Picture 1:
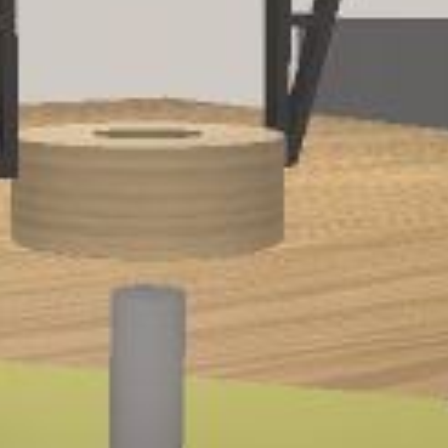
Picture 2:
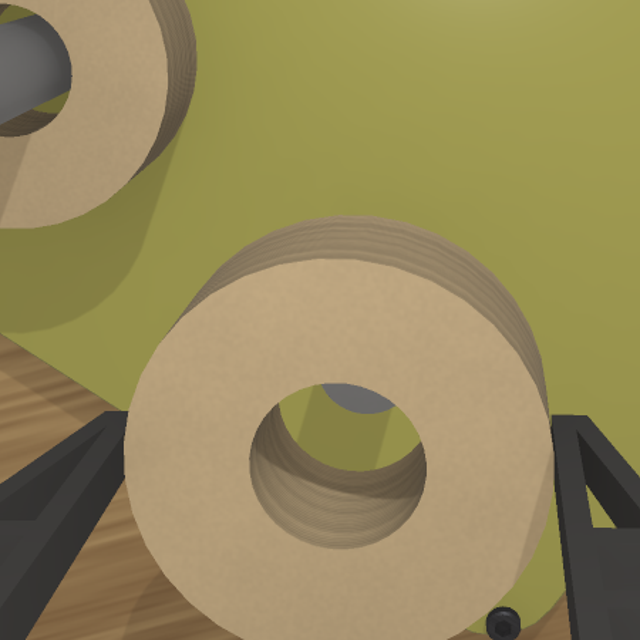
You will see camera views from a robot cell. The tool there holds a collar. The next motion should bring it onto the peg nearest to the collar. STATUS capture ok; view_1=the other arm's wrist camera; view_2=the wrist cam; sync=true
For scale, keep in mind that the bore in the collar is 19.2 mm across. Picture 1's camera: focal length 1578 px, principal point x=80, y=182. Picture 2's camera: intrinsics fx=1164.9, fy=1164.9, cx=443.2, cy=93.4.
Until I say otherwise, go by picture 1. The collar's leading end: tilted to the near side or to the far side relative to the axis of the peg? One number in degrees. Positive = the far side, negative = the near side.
-1
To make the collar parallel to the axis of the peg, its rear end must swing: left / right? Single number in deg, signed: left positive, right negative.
-1
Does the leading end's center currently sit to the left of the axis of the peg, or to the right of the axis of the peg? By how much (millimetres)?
Left, 0.4 mm
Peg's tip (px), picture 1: x=148, y=292
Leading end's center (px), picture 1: x=146, y=237
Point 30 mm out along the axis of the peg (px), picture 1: x=151, y=118
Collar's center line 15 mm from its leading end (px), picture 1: x=147, y=150
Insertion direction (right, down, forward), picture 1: [-0.01, 0.99, 0.13]
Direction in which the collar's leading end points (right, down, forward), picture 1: [0.00, 0.99, 0.12]
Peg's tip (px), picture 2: x=366, y=367
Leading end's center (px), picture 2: x=356, y=398
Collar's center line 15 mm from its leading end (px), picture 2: x=340, y=455
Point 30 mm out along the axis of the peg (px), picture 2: x=339, y=483
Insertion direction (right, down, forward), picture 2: [0.03, -0.17, 0.98]
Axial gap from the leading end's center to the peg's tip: 9.5 mm
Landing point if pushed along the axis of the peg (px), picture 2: x=363, y=366
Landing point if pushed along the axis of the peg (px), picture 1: x=146, y=292
